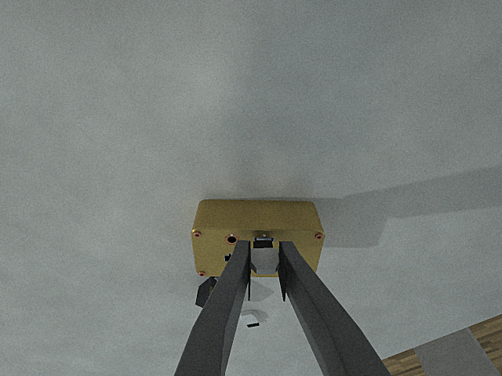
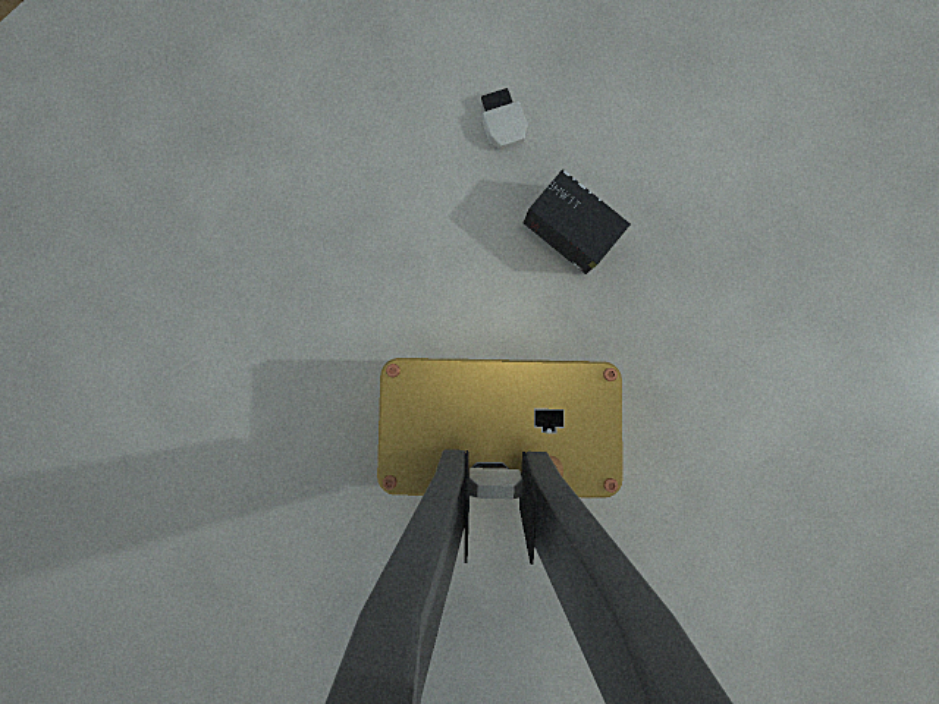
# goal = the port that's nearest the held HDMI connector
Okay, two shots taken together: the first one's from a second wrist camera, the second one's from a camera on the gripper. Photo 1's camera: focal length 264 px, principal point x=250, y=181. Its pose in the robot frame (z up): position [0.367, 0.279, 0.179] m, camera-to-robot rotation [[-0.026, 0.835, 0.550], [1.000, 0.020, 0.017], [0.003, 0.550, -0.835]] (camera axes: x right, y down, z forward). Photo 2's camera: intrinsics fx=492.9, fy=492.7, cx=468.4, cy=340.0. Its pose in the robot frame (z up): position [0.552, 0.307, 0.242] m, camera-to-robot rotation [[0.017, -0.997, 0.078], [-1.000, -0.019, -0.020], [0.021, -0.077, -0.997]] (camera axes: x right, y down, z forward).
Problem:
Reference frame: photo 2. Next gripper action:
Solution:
Swing the held HDMI connector's tail end 2° to the right and 4° toward the top of the picture, pivoting on its tip. Move the held HDMI connector 1 mm to the left. Then guide it straight in.
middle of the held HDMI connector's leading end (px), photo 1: x=262, y=243
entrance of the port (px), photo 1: x=263, y=240
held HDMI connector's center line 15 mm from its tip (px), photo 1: x=264, y=257
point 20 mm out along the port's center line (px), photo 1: x=265, y=261
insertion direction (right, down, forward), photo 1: [0.00, -0.55, 0.83]
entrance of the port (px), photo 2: x=489, y=469
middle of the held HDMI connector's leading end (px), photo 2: x=493, y=471
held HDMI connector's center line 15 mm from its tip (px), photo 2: x=494, y=481
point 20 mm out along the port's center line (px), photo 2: x=493, y=479
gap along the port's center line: 3 mm
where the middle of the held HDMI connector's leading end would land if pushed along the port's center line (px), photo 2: x=493, y=469
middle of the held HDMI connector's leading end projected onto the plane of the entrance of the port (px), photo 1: x=262, y=240

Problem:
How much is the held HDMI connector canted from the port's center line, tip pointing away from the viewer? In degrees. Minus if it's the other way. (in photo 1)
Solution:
+4

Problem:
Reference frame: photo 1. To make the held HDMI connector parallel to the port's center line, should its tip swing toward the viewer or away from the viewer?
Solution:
toward
